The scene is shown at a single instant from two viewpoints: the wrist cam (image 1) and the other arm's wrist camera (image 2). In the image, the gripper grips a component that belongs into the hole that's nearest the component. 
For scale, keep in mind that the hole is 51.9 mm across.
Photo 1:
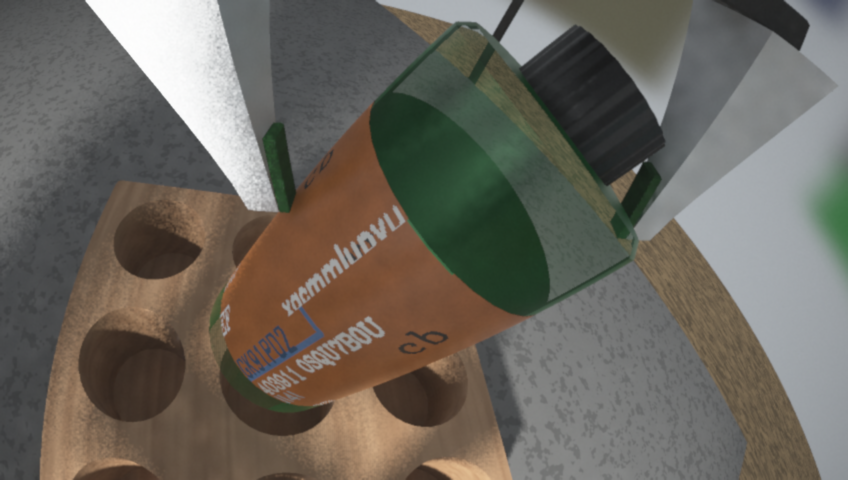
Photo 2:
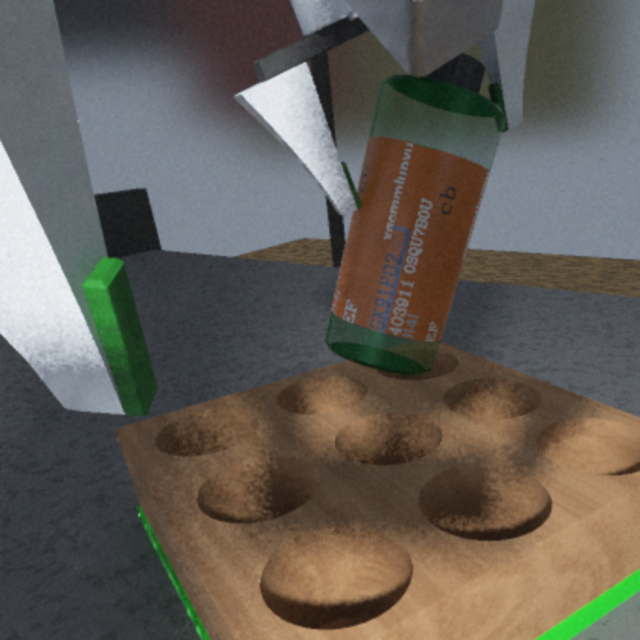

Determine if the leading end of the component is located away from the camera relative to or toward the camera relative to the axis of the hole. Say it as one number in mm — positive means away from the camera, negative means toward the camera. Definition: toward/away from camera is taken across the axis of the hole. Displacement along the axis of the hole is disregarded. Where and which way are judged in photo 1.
-1
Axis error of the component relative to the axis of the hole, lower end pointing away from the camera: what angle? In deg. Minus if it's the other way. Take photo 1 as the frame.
-1
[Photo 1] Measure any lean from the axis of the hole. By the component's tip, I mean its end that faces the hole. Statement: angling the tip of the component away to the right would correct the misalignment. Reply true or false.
true
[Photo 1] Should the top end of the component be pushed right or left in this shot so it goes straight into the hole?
Left.
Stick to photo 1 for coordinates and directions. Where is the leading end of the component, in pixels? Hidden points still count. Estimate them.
(278, 339)
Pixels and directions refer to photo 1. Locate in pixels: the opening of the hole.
(279, 376)
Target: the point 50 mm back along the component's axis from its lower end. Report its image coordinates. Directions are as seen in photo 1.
(368, 272)
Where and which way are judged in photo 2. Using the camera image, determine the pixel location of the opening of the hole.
(388, 437)
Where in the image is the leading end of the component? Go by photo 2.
(377, 357)
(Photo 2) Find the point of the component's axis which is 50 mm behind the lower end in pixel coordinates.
(407, 240)
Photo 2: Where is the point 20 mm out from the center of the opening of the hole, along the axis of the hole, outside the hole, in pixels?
(385, 399)
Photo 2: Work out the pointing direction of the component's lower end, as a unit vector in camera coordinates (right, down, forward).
[-0.25, 0.90, 0.36]
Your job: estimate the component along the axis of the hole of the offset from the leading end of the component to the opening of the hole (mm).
41 mm
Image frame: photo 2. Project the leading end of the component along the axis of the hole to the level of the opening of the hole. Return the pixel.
(384, 439)
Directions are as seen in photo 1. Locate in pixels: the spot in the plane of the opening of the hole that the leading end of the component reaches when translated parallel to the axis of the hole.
(272, 377)
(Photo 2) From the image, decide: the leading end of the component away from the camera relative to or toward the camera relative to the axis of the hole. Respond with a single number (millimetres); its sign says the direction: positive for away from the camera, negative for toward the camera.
-2
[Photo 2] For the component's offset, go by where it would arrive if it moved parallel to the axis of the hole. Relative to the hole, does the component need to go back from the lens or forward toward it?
Back from the lens, 2 mm.
